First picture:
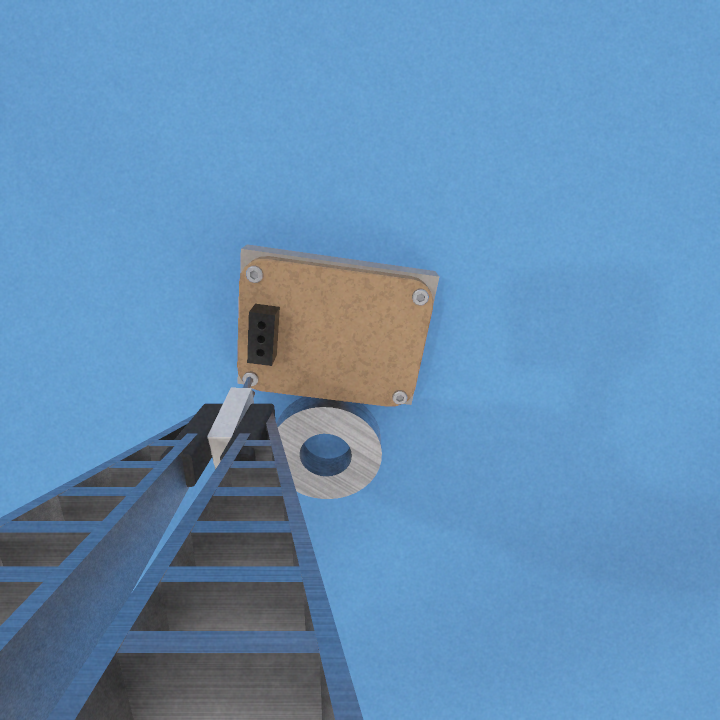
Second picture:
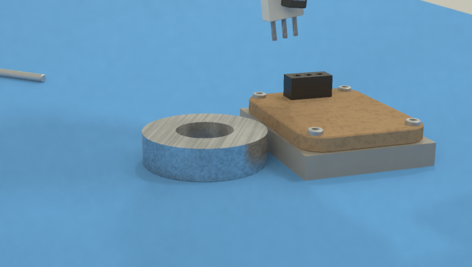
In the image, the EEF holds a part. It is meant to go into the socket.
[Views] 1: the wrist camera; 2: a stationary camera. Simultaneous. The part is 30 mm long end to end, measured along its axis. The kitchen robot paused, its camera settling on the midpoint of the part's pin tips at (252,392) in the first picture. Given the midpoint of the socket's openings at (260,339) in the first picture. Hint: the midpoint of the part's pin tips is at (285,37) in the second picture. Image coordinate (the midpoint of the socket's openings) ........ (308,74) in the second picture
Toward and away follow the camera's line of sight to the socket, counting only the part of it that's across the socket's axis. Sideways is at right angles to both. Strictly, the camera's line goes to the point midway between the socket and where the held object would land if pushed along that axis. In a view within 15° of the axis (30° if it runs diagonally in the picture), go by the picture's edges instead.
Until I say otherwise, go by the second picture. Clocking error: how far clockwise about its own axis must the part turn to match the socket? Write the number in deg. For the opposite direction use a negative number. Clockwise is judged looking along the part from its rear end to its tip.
+8

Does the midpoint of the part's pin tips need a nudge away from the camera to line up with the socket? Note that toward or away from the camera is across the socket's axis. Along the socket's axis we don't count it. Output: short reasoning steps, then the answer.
The second picture: tip at (285,37), socket at (308,74)
The first picture: tip at (252,392), socket at (260,339)
Let g be the gap along the axis, d the offset away from the second picture's camera, and s the offset to the right in the second picture
s ≈ -10.0 mm
In the second picture it looks 15.0 mm out along the axis: 0.98 g + 0.21 d = 15.0
In the first picture it looks 5.9 mm across the axis (right is positive): -1.0 d - 0.01 s = 5.9
Solving: g = 16.5 mm, d = -5.8 mm
Final answer: yes

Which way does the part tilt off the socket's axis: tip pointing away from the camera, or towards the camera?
away

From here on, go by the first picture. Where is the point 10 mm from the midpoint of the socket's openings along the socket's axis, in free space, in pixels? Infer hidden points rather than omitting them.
(254,351)

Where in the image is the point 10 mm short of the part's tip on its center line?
(244,412)

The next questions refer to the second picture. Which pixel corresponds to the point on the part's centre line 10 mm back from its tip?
(283,14)

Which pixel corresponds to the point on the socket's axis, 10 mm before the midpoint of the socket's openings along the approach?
(308,51)

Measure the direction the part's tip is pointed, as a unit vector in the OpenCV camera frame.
[0.11, 0.94, 0.32]

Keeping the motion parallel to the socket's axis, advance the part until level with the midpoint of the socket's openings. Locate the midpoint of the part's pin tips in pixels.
(284,77)

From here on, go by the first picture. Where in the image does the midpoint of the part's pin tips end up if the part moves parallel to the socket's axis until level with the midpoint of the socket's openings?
(262,370)

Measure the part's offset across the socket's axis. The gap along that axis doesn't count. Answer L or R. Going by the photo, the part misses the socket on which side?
R

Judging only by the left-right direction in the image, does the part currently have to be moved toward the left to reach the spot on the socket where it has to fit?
Yes
